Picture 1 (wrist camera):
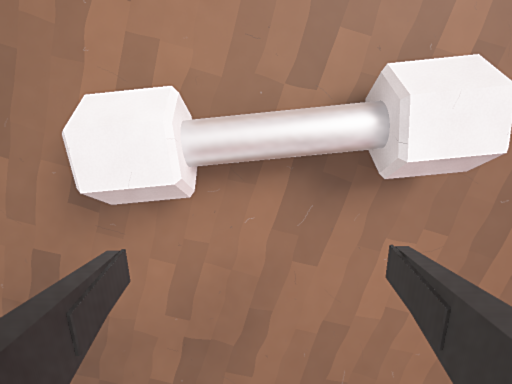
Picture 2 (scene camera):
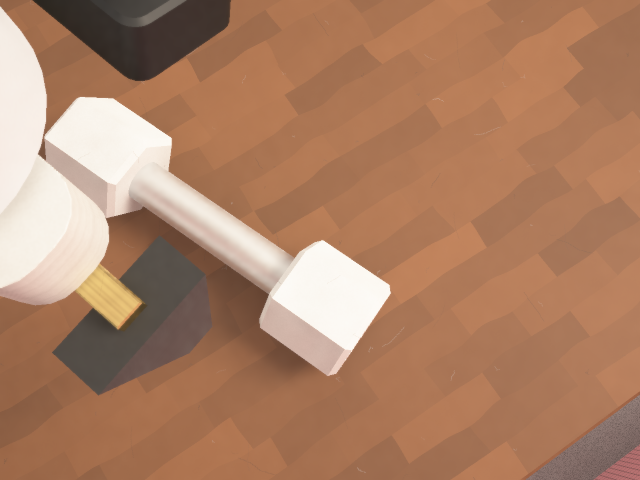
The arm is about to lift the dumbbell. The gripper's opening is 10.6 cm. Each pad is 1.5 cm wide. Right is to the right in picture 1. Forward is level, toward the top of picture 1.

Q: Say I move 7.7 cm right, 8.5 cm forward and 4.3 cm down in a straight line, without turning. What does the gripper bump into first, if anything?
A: The dumbbell
